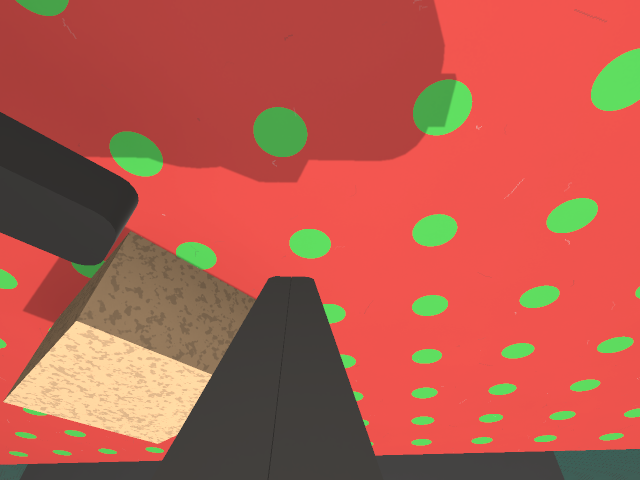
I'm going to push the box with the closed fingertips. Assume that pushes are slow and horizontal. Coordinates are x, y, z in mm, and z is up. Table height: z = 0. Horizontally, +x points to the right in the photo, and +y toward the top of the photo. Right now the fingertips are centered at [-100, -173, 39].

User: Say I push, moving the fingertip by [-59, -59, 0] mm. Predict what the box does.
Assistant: It slides along with almost no turn.

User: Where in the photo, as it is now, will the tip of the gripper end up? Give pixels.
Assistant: [158, 370]

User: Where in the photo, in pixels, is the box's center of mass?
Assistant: [146, 353]

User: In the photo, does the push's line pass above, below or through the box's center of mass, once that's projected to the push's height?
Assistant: Through it

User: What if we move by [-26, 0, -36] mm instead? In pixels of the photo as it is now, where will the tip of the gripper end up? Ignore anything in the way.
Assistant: [230, 204]

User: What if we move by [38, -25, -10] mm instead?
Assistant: [401, 305]

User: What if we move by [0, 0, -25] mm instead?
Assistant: [298, 225]
